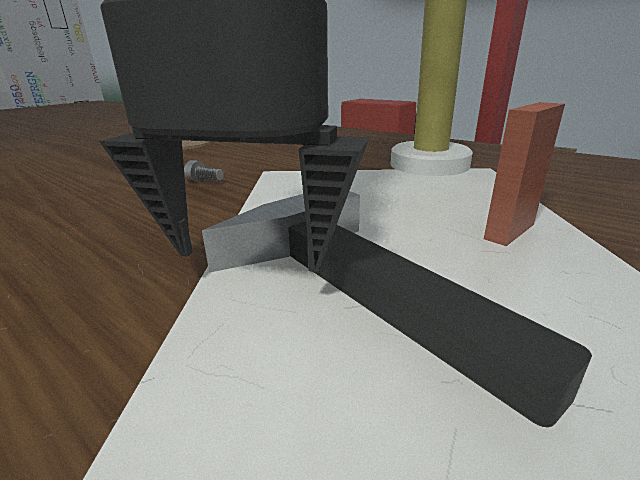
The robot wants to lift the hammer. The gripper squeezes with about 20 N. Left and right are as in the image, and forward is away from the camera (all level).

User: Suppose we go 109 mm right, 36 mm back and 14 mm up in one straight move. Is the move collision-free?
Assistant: Yes
